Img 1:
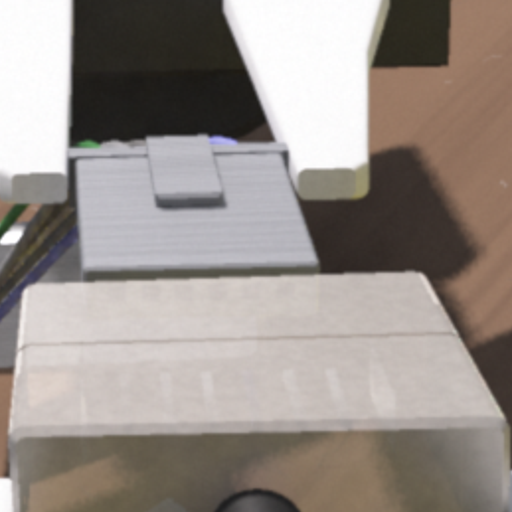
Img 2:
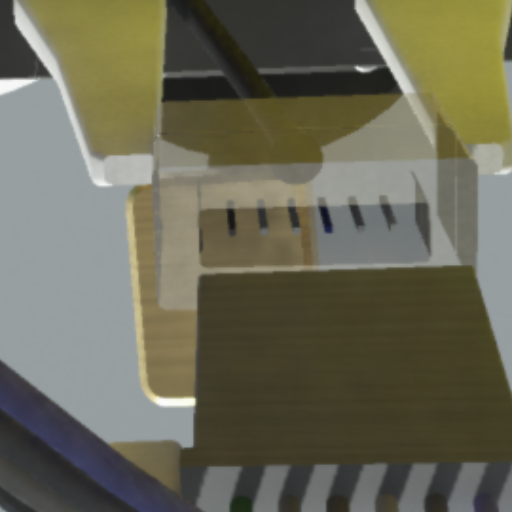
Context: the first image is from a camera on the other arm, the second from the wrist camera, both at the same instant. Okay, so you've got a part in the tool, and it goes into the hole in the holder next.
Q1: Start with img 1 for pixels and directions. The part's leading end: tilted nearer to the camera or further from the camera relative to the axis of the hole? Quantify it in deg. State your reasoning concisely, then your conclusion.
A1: Leading end at [200, 292]
20 mm back along its center line: [180, 193]
If it were straight, that would be at [187, 219]
The difference has a component of 27.4 px nearer to the camera
At about 9.34 px/mm, that's 27.4 / 9.34 = 2.9 mm
Its rear end leans asin(2.9 / 20) = 8° that way, so its leading end points further from the camera
Answer: further, 8°
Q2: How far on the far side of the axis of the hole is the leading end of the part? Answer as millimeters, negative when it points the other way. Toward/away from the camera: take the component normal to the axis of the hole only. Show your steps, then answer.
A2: Leading end at [200, 292], hole at [224, 366]
Gap along the axis ≈ 23.8 mm
Pushed straight in, it lands at [222, 409]
Its miss has a component of 41.9 px further from the camera
Scale that way ≈ 12.24 px/mm
Offset = 41.9 / 12.24 = 3.4 mm
Answer: +3.4
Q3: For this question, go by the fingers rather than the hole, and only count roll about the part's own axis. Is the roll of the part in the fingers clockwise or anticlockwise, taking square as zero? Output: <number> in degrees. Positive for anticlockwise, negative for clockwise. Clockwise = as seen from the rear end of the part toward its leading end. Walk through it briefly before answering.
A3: Across its leading end, its midline runs from [83, 294] to [319, 289]
Square in the fingers, that would run from [83, 295] to [319, 289]
So it's rolled about 0°
Answer: 0
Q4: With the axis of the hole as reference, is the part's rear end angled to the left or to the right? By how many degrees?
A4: 0°
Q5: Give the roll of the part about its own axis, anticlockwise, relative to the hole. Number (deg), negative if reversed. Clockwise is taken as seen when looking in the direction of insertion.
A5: +1
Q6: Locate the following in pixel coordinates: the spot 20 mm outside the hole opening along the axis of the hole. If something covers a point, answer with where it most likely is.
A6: [205, 270]
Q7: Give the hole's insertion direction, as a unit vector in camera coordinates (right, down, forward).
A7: [-0.11, 0.25, -0.96]
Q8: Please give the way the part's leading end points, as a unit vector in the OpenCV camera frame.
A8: [-0.07, 0.39, -0.92]
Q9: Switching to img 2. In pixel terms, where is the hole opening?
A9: [314, 235]
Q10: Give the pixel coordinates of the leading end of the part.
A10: [335, 298]
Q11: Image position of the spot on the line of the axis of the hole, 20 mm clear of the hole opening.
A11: [334, 321]
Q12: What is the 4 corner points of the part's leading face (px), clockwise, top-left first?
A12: [197, 272], [474, 262], [473, 325], [201, 332]
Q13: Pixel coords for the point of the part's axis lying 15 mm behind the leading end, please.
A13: [349, 410]
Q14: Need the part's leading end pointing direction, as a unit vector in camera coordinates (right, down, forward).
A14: [0.11, -0.38, 0.92]
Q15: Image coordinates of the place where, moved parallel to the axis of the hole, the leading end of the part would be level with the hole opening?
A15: [310, 200]
